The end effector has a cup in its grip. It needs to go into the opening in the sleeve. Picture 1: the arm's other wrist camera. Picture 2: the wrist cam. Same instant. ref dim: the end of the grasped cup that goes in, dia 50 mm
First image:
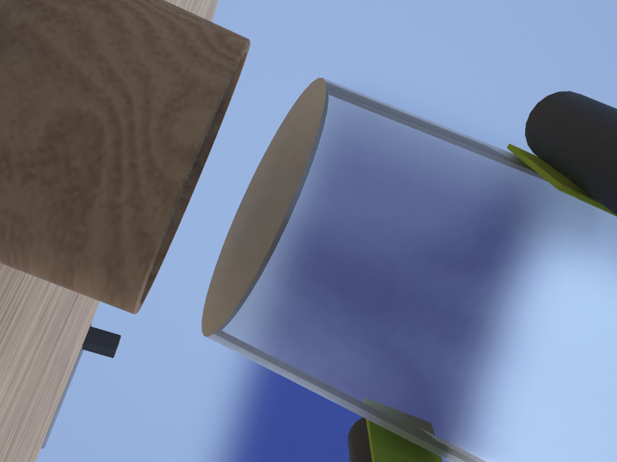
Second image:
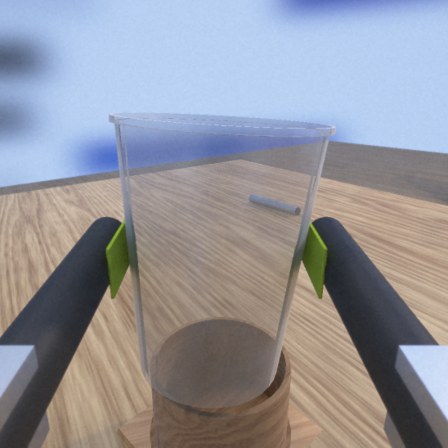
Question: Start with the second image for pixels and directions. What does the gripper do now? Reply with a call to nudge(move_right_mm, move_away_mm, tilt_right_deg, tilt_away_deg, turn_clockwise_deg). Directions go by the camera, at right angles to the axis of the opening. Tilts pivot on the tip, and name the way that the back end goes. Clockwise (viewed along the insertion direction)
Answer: nudge(4.6, 13.5, -3, -4, 0)
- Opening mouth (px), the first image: [194, 178]
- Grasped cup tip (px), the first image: [259, 205]
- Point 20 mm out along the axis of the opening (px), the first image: [287, 217]
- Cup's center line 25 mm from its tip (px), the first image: [379, 260]
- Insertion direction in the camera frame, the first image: [-0.91, -0.38, -0.14]
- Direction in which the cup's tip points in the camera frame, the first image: [-0.89, -0.40, -0.23]
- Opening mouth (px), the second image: [220, 358]
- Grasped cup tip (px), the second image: [208, 356]
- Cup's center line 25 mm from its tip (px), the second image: [212, 294]
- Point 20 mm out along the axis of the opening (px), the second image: [220, 317]
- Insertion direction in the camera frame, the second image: [0.00, 0.95, 0.33]
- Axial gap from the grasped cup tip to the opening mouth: 12.9 mm
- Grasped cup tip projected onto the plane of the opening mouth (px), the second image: [209, 384]
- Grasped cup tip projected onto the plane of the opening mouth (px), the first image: [191, 177]

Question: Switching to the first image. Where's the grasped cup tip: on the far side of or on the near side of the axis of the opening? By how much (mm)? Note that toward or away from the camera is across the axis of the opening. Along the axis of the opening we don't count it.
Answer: Near side, 14.3 mm

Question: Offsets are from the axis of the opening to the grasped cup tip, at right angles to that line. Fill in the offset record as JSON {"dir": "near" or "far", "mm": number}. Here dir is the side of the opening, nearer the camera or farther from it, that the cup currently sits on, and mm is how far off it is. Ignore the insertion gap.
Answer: {"dir": "near", "mm": 14.3}
